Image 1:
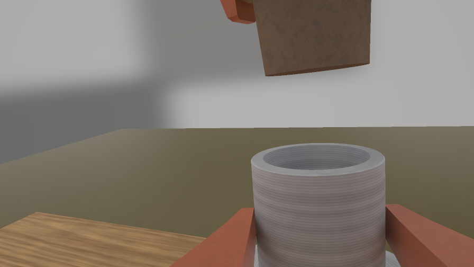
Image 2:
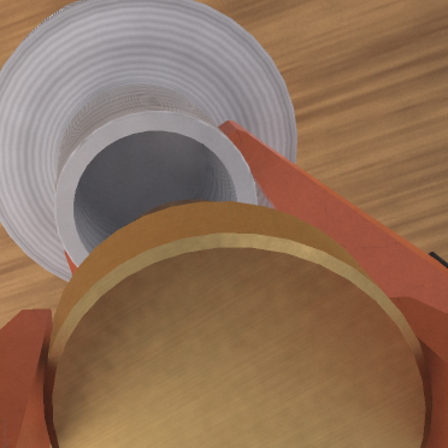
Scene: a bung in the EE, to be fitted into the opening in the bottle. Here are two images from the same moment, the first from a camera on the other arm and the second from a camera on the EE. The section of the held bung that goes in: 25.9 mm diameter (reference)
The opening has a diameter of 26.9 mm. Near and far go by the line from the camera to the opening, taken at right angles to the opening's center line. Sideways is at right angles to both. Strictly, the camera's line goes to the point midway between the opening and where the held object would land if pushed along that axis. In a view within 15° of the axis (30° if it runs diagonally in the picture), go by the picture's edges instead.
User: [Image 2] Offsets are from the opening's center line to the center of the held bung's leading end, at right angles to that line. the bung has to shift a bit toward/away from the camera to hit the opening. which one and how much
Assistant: toward, 4.1 mm
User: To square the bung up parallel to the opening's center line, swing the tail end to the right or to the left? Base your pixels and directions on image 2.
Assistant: Right
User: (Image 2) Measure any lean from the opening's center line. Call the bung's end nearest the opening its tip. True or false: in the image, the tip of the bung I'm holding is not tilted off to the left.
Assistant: True
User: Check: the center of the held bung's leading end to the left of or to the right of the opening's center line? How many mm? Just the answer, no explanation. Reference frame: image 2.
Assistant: 1.7 mm right
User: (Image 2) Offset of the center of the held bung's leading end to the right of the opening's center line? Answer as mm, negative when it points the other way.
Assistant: +1.7
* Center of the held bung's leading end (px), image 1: (315, 70)
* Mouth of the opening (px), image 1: (314, 155)
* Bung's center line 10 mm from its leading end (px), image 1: (312, 26)
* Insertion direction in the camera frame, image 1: [0.08, 0.98, 0.16]
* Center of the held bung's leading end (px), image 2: (192, 281)
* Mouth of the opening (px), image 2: (154, 209)
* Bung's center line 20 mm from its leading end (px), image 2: (214, 355)
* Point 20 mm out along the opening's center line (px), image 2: (169, 254)
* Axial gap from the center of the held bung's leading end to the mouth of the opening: 21.6 mm
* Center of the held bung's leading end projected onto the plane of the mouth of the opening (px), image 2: (172, 228)
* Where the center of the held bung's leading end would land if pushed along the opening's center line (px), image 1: (318, 159)
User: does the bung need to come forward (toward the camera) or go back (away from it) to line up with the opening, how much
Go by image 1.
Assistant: back, 4.3 mm
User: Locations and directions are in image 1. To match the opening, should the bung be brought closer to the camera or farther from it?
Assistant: Farther
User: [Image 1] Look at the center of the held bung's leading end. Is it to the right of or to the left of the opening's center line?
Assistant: Right
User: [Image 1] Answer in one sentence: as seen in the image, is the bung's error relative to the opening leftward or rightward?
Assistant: Its error is rightward.
